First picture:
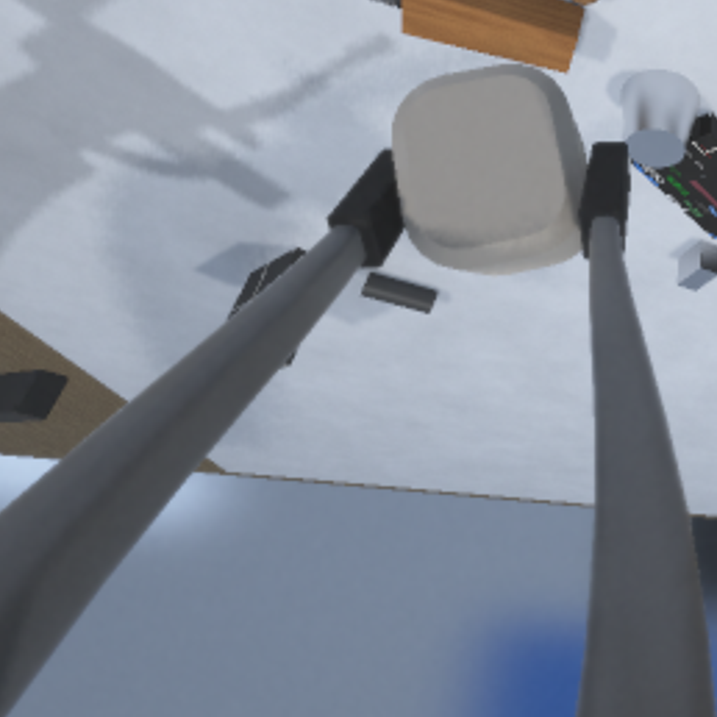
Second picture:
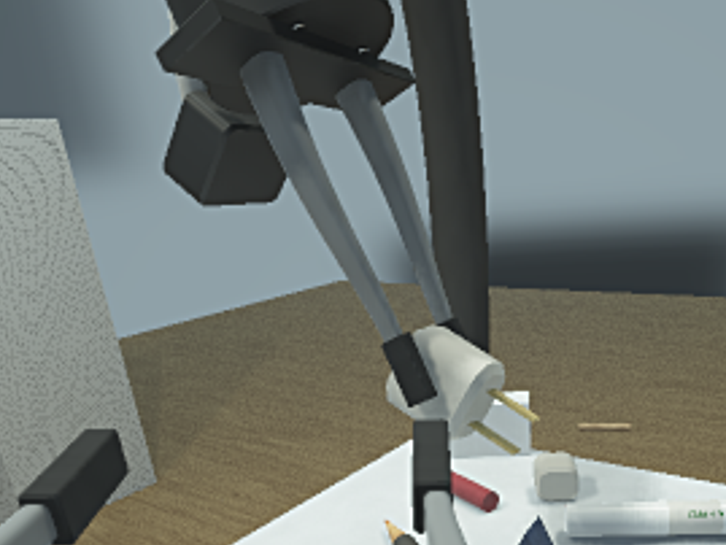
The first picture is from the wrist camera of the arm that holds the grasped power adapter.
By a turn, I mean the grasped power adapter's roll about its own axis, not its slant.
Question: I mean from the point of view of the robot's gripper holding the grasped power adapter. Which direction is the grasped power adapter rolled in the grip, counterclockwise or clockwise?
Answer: counterclockwise
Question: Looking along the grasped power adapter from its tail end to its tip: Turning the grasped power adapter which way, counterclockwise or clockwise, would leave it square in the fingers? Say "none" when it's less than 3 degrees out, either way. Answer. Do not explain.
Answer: clockwise
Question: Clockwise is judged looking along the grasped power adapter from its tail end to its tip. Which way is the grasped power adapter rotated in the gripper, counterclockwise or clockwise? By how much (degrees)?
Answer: counterclockwise, 10 degrees
